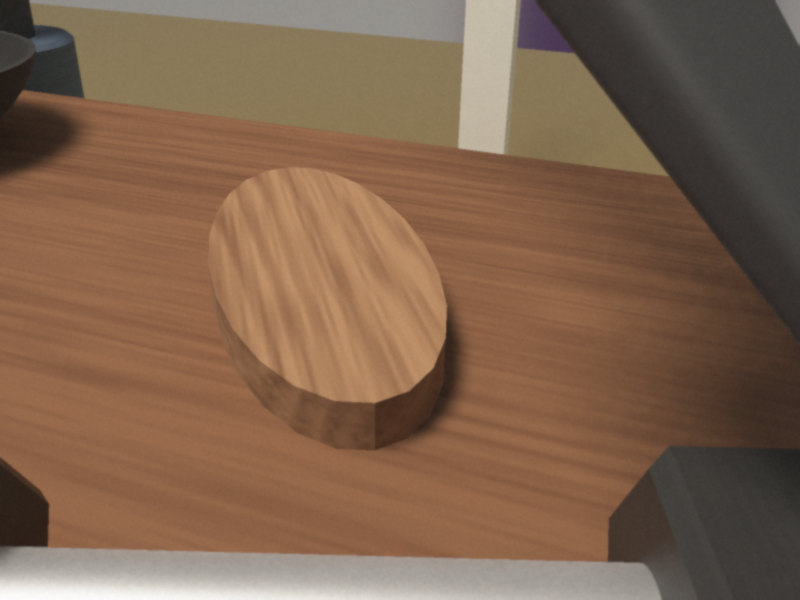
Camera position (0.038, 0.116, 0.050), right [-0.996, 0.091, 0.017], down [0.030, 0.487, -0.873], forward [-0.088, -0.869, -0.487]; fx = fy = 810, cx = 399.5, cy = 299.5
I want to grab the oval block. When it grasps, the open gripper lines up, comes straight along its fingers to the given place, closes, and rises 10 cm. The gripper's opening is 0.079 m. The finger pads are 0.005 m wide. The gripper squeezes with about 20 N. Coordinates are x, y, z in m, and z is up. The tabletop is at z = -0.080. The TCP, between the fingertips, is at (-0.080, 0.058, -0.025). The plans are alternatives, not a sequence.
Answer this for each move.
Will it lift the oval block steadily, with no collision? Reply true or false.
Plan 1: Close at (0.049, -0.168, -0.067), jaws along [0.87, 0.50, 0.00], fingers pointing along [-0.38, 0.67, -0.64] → false
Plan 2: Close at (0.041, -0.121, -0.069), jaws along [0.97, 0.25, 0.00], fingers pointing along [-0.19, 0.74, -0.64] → true
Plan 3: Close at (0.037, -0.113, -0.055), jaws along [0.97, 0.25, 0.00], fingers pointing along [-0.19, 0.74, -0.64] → false
